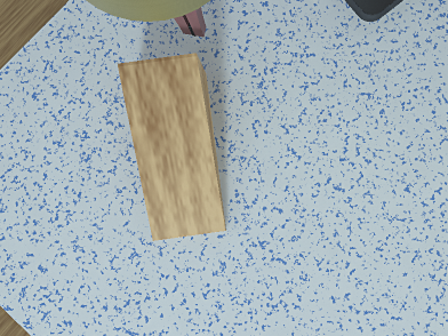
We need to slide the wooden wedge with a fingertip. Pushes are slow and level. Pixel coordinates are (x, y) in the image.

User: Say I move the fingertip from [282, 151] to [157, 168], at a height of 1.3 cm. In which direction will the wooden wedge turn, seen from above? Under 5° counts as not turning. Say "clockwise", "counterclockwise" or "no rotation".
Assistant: clockwise
